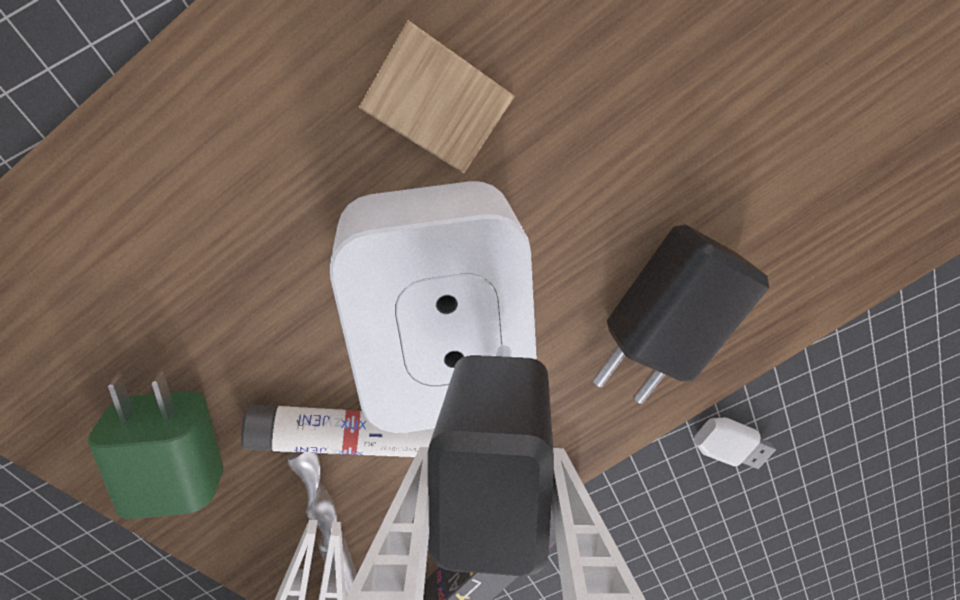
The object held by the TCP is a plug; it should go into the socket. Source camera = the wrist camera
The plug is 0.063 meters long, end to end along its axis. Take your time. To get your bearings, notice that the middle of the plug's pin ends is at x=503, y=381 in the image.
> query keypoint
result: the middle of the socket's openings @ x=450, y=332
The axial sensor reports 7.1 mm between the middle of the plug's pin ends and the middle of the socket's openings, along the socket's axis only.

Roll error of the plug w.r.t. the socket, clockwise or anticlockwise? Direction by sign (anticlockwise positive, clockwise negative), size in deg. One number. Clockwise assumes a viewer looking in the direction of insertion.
-7
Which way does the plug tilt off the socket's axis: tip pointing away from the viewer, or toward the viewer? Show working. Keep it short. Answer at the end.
If it were straight, the plug would be seen about 38° from end-on
It's seen about 24° from end-on
Its tail end leans 38 - 24 = 14° toward the viewer, so its tip points away from the viewer
So: away
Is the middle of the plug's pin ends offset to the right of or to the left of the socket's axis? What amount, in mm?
11.6 mm right
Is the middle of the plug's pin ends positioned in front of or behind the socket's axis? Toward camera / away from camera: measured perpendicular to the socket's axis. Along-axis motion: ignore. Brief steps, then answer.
Tip at x=503, y=381, socket at x=450, y=332
Gap along the axis ≈ 7.1 mm
Pushed straight in, it lands at x=499, y=368
Its miss has a component of 45.9 px away from the viewer
Scale that way ≈ 2.78 px/mm
Offset = 45.9 / 2.78 = 16.5 mm
So: behind
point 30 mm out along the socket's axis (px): x=462, y=395
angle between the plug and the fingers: 12°
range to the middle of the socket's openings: 17.3 cm
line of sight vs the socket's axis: 32°
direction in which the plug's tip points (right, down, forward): [0.08, -0.28, 0.96]
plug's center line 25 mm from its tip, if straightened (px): x=520, y=438
